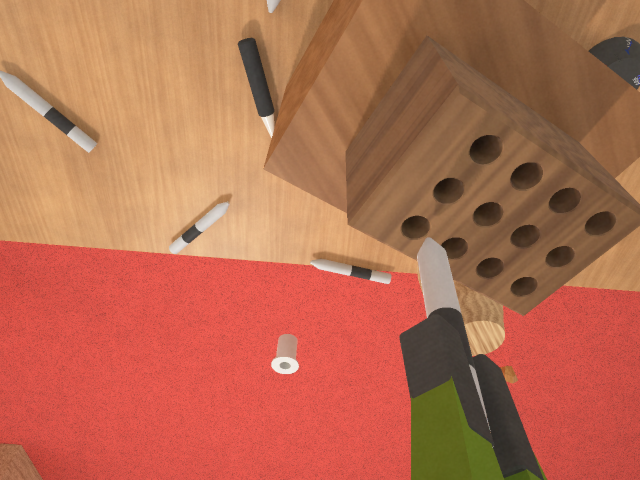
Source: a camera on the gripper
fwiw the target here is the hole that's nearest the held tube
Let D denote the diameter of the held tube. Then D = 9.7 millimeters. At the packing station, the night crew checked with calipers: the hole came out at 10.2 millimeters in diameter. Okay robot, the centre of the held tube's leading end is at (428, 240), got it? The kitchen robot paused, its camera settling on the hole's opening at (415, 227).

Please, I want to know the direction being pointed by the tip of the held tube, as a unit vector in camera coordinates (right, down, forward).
[0.07, -0.61, 0.79]
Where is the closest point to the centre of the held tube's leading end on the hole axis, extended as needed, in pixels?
(418, 238)
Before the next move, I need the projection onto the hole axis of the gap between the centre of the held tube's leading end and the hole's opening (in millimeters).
6.4 mm
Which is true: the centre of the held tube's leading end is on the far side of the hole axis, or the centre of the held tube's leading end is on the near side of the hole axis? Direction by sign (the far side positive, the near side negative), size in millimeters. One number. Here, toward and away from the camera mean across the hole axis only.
1.7
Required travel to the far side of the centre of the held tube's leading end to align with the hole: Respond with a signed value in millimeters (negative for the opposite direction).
-1.7
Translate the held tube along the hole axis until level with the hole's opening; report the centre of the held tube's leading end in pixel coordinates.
(425, 229)
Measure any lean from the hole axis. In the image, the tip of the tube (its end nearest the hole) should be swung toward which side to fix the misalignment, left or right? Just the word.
left
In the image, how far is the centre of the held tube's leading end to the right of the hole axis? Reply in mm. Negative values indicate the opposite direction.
3.3
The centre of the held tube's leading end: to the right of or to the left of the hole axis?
Right
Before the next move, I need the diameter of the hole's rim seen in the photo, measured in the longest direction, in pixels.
29 px
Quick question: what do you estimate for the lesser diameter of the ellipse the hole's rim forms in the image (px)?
23 px
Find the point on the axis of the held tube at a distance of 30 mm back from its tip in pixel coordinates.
(441, 301)
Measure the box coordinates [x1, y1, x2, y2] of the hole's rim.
[401, 216, 430, 239]
